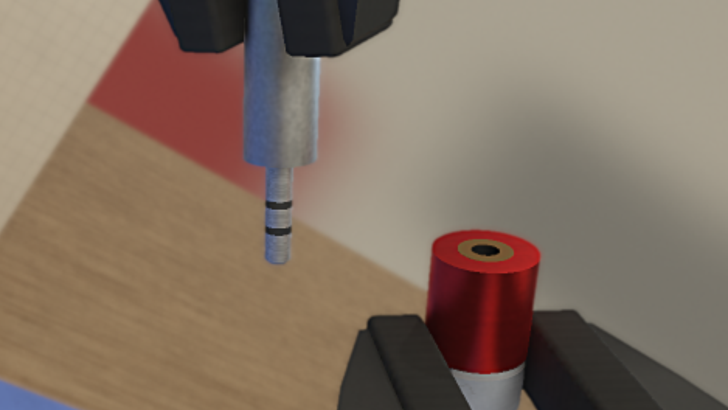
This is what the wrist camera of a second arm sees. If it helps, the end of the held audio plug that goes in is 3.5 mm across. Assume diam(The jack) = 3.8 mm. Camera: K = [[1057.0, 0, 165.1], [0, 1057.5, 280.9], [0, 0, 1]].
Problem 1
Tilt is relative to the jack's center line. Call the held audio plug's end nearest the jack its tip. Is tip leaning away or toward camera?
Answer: toward
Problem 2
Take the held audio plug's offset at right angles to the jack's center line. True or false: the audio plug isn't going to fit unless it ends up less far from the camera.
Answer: False
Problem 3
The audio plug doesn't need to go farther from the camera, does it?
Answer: Yes, it does.
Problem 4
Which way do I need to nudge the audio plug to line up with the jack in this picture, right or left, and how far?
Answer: Right, 27.0 mm
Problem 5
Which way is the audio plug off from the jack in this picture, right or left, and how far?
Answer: Left, 27.0 mm
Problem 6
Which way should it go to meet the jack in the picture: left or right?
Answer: Right
